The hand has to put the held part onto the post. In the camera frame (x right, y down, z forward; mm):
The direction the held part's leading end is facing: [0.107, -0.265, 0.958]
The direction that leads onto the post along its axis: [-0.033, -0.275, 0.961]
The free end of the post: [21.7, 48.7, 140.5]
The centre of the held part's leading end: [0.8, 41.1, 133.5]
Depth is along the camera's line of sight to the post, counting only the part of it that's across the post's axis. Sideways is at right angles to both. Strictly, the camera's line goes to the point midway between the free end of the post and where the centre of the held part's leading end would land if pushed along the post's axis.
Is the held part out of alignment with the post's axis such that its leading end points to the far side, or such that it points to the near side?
Far side

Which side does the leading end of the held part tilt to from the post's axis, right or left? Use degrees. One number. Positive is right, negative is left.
7.8

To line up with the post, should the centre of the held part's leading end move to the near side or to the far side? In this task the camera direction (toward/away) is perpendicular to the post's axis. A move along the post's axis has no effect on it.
Far side

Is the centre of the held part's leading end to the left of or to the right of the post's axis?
Left
